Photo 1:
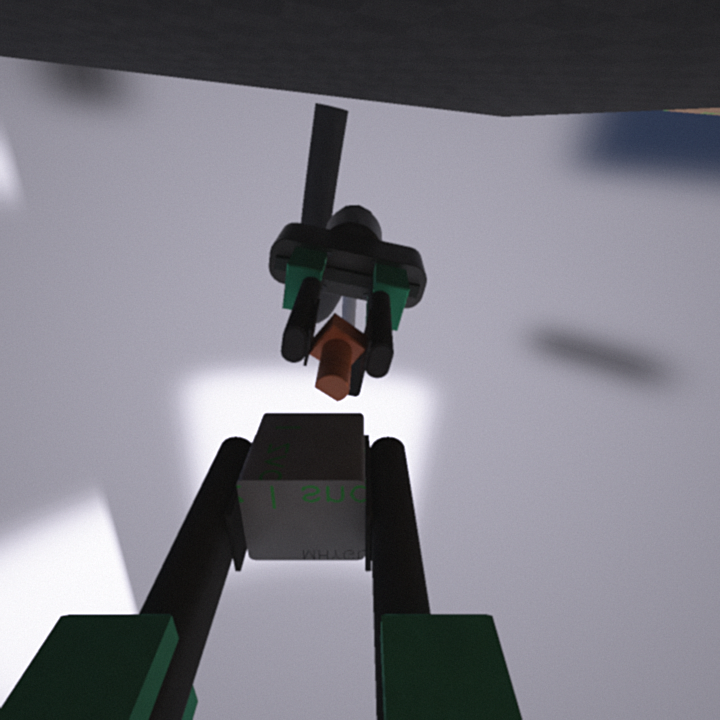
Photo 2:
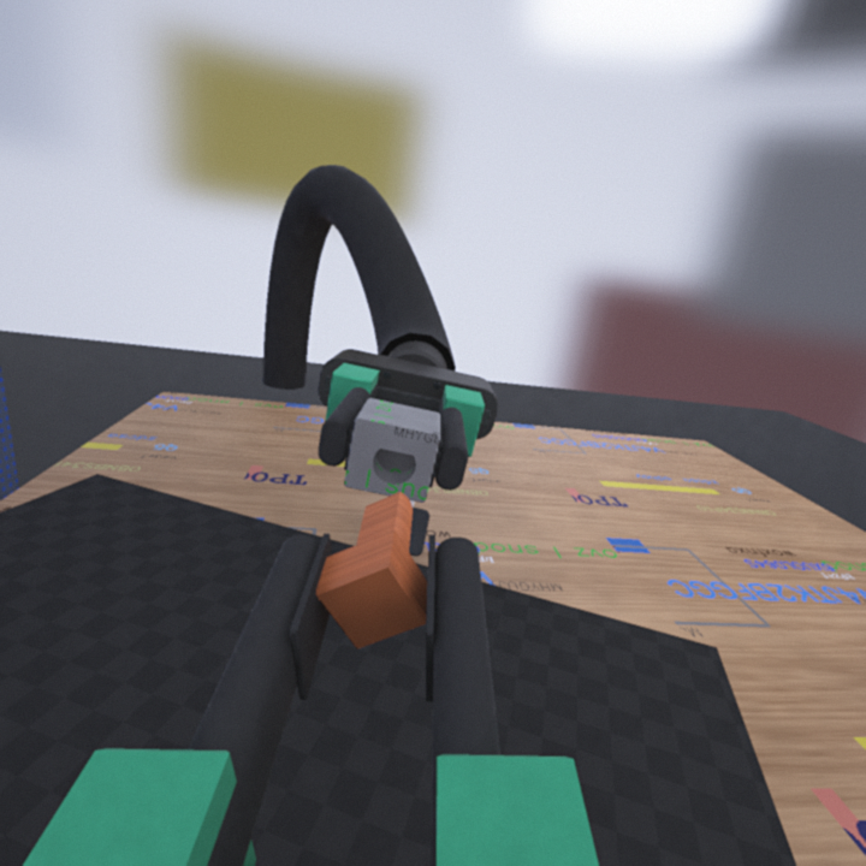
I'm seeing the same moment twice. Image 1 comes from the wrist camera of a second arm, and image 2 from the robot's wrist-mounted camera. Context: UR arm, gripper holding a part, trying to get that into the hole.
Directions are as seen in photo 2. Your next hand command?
Swing the part's rear end 7° towards the camera, pivoting on its tip. Turn it 39° clockwise, as seen from its rear end. Move the part 2.2 mm left. Then push it straight in.
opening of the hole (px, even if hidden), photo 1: (319, 446)
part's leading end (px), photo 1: (331, 389)
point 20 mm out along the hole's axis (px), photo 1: (323, 417)
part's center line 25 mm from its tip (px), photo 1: (335, 361)
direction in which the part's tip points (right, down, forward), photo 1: [-0.03, 0.55, -0.84]
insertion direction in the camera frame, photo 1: [0.00, 0.44, -0.90]
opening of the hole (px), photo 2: (394, 464)
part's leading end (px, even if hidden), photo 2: (389, 508)
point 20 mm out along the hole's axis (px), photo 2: (389, 481)
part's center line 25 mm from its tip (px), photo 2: (381, 551)
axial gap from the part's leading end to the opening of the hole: 44.1 mm
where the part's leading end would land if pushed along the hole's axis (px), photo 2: (398, 465)
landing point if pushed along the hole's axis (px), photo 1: (324, 445)
